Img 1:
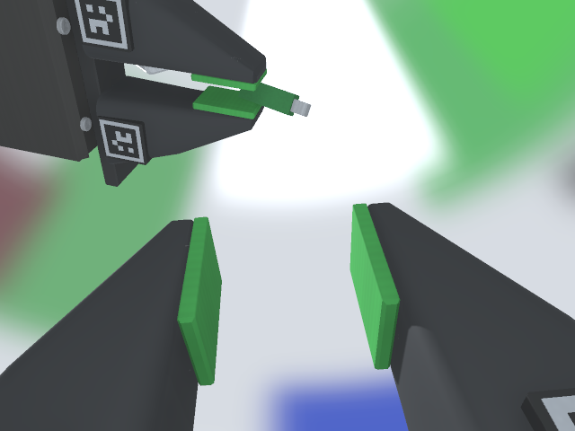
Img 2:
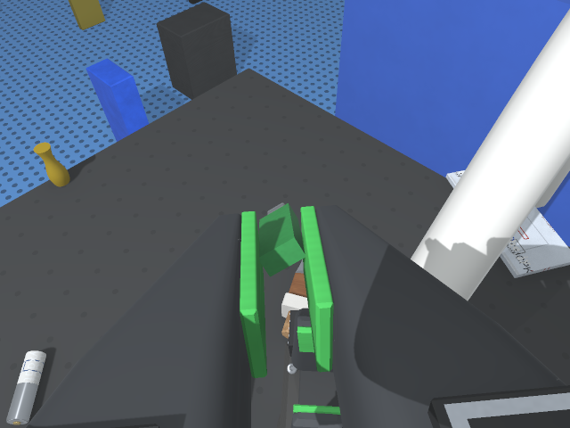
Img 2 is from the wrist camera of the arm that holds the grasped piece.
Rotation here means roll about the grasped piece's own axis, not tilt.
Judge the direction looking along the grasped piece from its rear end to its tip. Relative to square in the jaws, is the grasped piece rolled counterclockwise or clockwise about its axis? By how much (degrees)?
26 degrees counterclockwise
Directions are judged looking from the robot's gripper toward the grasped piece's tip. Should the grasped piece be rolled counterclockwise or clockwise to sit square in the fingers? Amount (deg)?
26 degrees clockwise
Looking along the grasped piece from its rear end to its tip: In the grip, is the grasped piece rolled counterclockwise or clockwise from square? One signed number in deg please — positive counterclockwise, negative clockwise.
26
